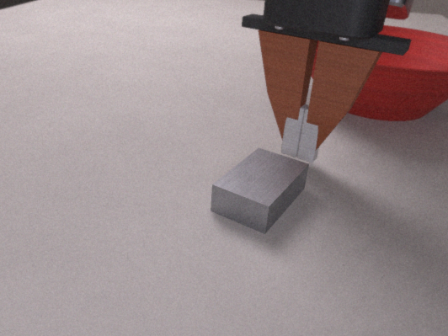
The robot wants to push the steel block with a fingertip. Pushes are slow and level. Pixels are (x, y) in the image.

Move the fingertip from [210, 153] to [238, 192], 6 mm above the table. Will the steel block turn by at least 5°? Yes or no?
Yes
